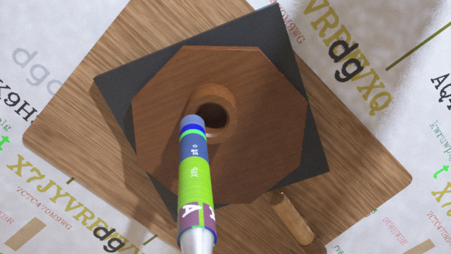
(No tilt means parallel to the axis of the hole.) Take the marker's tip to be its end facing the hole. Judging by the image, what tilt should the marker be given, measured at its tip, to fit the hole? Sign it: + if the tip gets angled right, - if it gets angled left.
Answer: 6°
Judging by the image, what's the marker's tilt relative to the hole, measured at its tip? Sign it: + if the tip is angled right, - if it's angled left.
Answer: -6°
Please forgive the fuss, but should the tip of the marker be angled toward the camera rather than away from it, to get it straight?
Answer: No
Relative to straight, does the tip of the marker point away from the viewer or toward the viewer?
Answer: toward
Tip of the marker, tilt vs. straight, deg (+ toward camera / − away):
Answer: 4°
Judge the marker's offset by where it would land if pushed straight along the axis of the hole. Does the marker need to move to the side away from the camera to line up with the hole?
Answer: No
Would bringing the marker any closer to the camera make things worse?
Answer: No
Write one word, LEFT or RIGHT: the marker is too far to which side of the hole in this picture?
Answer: LEFT
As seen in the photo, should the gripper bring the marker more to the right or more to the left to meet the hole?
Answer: It should bring it more to the right.
